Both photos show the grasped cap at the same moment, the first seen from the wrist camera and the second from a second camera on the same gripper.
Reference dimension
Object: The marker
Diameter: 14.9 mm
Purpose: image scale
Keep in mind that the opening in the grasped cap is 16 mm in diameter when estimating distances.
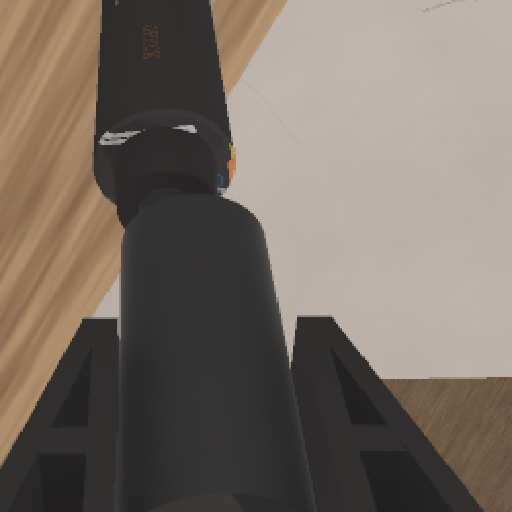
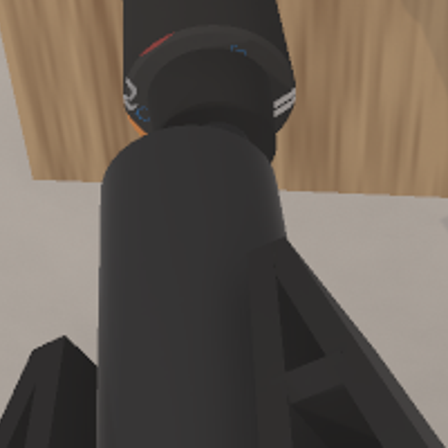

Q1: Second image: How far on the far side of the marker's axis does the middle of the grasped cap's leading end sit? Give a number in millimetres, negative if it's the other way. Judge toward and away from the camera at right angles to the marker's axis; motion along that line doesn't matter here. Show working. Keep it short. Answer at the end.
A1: The second image: leading end at (188, 191), marker at (220, 184)
The first image: leading end at (193, 247), marker at (168, 239)
Let g be the gap along the axis, d the offset away from the second image's camera, and s the offset to the right in the second image
s ≈ -3.4 mm
In the second image it looks 0.3 mm out along the axis: 0.7 g + 0.71 d + 0.02 s = 0.3
In the first image it looks 1.1 mm out along the axis: 0.7 g - 0.62 d - 0.35 s = 1.1
Solving: g = 0.2 mm, d = 0.3 mm
=> 0.3
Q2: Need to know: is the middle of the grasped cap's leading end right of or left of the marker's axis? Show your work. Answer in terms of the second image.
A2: Leading end at (188, 191), marker at (220, 184)
Gap along the axis ≈ 0.2 mm
Pushed straight on, it lands at (188, 190)
Its miss has a component of 32.5 px left
Scale that way ≈ 9.44 px/mm
Offset = 32.5 / 9.44 = 3.4 mm
=> left
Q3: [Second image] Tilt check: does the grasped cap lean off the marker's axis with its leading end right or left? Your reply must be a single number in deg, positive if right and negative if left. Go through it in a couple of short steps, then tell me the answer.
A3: Leading end at (188, 191)
20 mm back along its center line: (202, 354)
If it were straight, that would be at (202, 354)
The difference has a component of 0.0 px right
At about 11.2 px/mm, that's 0.0 / 11.2 = 0.0 mm
Its tail end leans asin(0.0 / 20) = 0° that way
=> 0
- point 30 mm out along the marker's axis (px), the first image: (179, 462)
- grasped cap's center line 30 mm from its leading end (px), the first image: (212, 470)
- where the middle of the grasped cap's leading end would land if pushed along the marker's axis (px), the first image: (193, 246)
